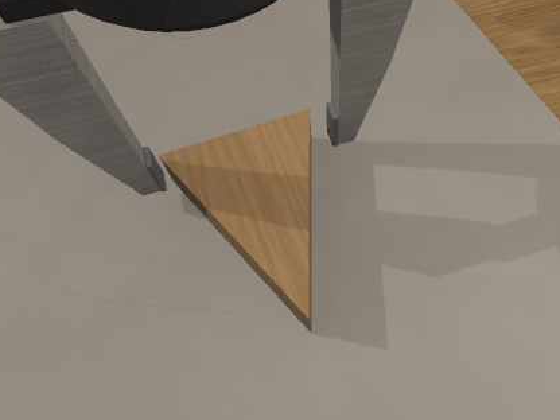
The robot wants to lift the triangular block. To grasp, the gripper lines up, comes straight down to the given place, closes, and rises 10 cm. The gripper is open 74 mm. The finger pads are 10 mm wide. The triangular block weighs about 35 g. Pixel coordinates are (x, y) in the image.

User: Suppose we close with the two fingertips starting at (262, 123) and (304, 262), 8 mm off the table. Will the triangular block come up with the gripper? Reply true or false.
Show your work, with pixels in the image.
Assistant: Way in: a finger hits the triangular block at (309, 254).
Answer: false
